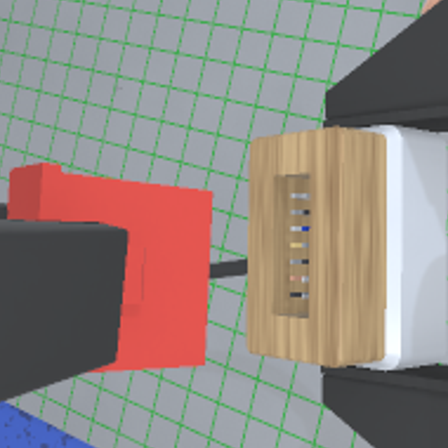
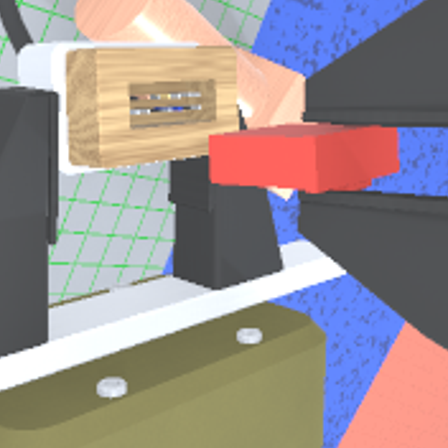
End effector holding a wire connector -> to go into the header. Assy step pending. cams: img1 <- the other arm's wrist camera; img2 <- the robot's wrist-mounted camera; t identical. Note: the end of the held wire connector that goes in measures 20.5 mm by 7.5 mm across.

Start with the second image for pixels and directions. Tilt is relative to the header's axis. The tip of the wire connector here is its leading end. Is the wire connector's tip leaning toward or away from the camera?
It's leaning toward the camera.
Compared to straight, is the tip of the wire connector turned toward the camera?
Yes
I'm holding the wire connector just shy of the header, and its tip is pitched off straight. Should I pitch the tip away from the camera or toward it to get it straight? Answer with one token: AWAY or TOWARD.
AWAY
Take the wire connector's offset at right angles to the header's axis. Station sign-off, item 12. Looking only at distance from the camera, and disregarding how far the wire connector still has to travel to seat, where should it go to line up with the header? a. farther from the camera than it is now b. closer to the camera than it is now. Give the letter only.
a
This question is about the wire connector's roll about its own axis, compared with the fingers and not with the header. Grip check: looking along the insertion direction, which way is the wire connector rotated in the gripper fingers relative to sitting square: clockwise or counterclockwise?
Counterclockwise
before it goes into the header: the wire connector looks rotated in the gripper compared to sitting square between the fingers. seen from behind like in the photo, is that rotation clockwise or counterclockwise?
counterclockwise
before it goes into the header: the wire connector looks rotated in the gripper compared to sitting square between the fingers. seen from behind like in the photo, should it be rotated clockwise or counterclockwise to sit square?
clockwise
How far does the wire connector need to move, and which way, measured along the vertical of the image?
8.2 mm toward the top
